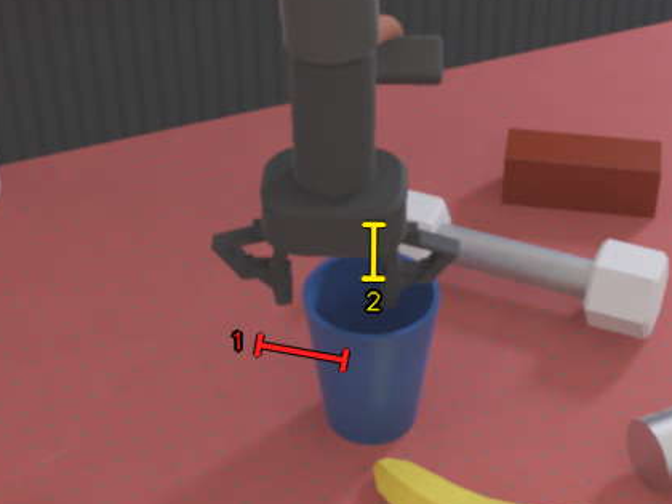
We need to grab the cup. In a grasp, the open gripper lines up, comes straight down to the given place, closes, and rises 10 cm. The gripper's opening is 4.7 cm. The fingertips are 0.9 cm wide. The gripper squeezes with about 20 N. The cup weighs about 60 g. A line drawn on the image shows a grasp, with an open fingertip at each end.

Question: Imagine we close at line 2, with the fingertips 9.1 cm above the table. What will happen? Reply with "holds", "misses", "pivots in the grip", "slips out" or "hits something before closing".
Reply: misses
